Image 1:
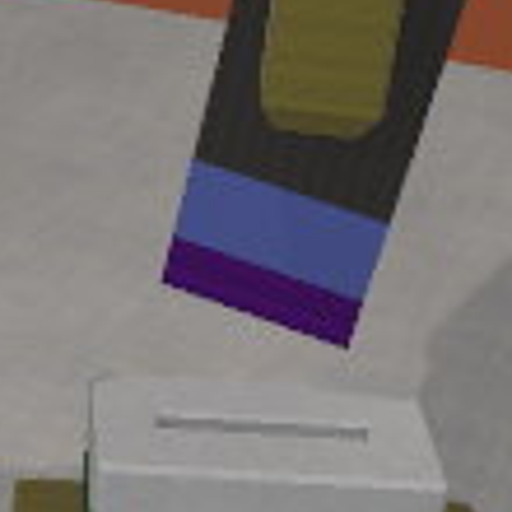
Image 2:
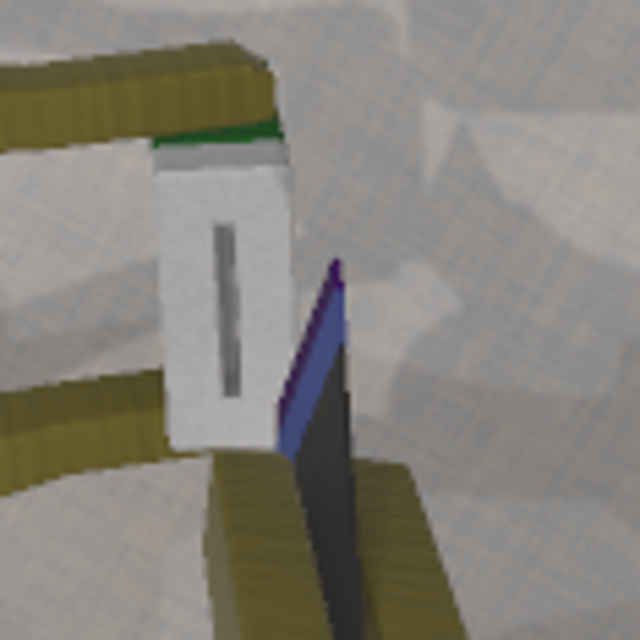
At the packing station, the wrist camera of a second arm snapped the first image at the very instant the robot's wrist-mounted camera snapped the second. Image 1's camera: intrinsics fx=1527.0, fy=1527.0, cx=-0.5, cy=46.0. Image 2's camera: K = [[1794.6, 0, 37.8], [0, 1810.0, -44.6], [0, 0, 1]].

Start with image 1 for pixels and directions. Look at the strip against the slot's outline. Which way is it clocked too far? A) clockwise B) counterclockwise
A
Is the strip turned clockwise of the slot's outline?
Yes.
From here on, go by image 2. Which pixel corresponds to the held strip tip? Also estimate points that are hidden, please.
(308, 335)
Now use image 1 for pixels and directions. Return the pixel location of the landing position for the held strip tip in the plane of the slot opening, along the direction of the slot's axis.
(244, 374)
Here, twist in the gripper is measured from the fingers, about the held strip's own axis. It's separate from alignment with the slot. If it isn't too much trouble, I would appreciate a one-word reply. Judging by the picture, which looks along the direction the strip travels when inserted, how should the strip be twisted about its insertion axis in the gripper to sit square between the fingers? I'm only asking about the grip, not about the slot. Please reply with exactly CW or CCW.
CCW
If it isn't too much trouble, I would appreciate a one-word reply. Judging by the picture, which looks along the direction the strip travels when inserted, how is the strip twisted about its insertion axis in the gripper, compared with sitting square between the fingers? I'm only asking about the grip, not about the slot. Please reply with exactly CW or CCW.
CW
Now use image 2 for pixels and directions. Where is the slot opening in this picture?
(229, 314)
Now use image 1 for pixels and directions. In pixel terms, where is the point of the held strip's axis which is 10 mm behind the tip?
(290, 189)
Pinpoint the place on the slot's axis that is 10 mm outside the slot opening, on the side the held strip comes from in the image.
(285, 294)
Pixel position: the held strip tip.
(253, 313)
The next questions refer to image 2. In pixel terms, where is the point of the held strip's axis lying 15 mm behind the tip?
(312, 475)
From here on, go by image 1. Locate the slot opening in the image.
(264, 425)
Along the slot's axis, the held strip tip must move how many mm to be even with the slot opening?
5.0 mm
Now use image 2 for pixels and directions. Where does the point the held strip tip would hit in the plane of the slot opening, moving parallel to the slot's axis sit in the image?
(301, 302)
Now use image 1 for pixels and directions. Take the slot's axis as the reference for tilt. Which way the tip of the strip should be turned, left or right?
It should be turned to the right.
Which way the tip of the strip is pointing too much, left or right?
It points too much to the left.
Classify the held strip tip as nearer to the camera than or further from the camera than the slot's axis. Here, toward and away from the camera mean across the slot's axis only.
Further
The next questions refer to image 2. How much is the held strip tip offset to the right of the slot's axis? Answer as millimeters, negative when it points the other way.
+5.2
